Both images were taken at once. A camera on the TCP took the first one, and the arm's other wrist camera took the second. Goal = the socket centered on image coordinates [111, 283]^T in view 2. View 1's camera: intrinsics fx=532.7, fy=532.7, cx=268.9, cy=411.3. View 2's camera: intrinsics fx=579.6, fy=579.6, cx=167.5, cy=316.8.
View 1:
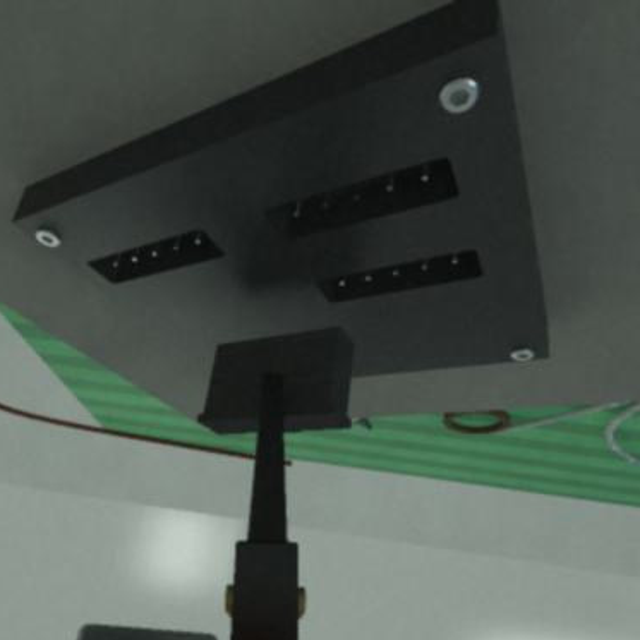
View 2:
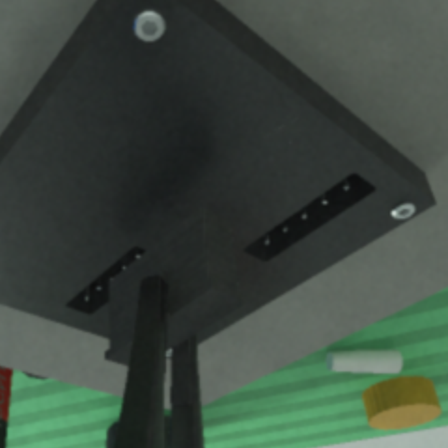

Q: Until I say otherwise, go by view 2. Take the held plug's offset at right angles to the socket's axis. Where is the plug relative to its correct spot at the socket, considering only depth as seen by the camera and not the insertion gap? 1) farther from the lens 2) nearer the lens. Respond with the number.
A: 2

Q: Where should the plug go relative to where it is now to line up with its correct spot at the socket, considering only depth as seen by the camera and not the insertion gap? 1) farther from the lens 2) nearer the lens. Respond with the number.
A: 1

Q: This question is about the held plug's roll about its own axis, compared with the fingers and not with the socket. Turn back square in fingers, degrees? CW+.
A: +29°

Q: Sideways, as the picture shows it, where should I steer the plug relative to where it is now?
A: Further left
